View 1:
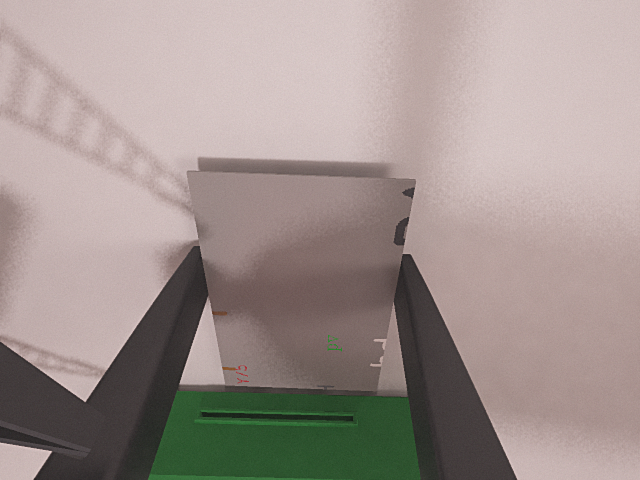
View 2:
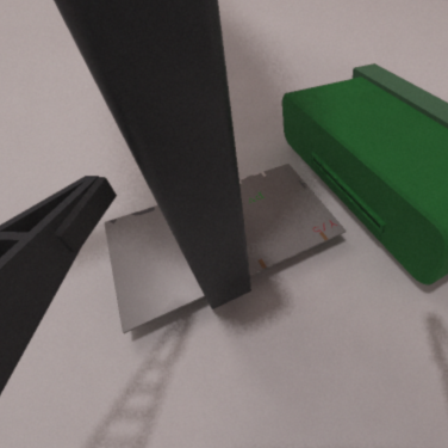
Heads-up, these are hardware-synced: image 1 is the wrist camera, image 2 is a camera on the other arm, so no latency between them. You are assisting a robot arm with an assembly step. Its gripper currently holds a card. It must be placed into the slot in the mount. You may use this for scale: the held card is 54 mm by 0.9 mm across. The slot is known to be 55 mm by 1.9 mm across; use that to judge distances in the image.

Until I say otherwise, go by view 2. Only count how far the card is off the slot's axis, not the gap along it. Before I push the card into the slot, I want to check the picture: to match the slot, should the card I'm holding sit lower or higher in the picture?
lower
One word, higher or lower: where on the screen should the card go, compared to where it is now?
lower
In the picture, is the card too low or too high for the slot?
It's too high in the picture.
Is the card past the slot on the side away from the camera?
Yes
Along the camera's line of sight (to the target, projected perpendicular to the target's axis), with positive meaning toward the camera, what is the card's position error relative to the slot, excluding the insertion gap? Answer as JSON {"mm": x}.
{"mm": -9.8}
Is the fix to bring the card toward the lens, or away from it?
Toward the lens, 9.8 mm.
